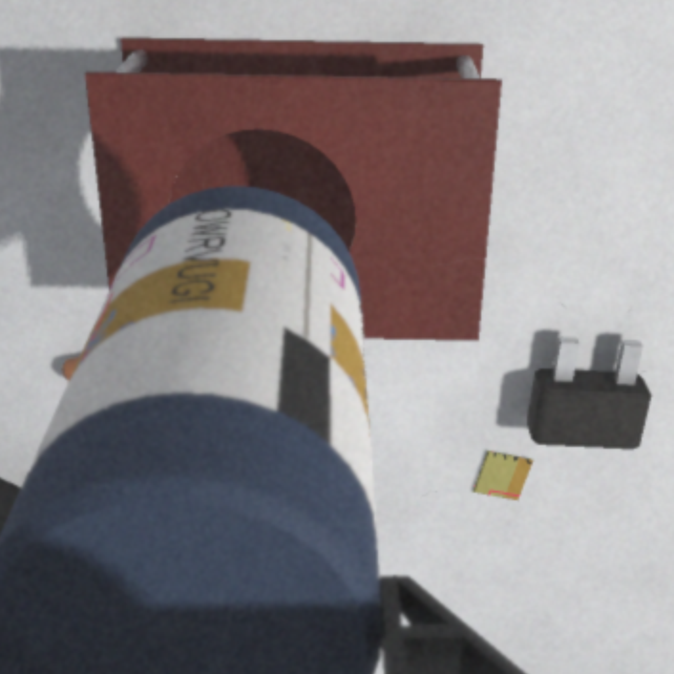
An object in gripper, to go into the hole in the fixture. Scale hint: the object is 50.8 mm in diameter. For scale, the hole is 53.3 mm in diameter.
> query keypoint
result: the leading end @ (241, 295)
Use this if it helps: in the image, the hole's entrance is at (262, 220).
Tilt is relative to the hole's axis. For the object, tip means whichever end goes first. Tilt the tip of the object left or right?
Right
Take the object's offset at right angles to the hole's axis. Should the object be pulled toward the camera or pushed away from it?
pushed
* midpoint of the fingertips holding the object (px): (188, 591)
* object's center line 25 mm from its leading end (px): (231, 353)
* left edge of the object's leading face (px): (132, 270)
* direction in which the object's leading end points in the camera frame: [-0.02, -0.47, 0.88]
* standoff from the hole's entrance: 70 mm
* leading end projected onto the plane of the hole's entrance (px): (268, 183)
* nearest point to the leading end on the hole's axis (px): (233, 340)
